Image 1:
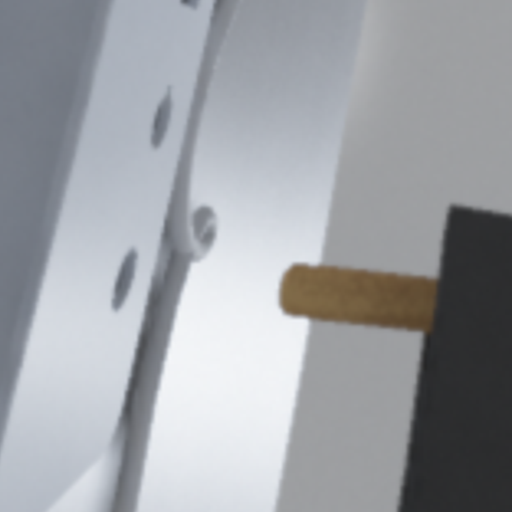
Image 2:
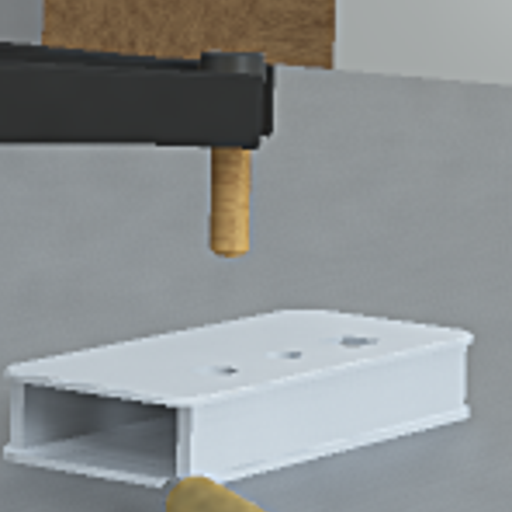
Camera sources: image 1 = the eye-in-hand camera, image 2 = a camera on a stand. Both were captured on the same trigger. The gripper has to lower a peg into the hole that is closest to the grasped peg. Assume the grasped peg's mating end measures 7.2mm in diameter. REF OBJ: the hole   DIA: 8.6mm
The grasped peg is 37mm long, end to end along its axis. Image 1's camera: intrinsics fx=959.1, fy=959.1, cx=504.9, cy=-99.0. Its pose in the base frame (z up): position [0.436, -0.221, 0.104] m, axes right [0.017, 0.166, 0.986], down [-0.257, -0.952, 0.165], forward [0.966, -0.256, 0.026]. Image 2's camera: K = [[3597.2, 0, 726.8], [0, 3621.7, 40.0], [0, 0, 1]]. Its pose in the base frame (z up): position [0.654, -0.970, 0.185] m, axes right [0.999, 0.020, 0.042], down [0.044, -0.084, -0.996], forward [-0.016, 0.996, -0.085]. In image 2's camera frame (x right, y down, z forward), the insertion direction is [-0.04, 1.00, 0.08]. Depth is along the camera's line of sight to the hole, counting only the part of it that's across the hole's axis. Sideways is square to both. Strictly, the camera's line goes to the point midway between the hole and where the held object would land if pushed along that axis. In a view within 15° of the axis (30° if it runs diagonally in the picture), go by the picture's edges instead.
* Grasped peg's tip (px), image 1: [281, 288]
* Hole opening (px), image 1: [125, 279]
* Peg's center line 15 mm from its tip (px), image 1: [387, 299]
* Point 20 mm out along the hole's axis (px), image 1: [268, 301]
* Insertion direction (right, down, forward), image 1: [-0.99, -0.17, -0.03]
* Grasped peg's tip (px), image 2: [229, 256]
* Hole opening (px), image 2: [213, 370]
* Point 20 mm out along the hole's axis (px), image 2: [216, 262]
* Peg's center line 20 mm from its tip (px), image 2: [230, 147]
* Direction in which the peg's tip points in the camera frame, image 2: [-0.02, 1.00, 0.01]
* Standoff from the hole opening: 21.2 mm
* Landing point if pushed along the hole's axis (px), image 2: [225, 370]
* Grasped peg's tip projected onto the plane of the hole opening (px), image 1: [131, 264]

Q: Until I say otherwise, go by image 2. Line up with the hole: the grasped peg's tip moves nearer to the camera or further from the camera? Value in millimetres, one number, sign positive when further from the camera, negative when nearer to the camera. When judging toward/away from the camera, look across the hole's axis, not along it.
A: -0.4

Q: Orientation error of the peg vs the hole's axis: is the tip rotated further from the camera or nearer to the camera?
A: Nearer
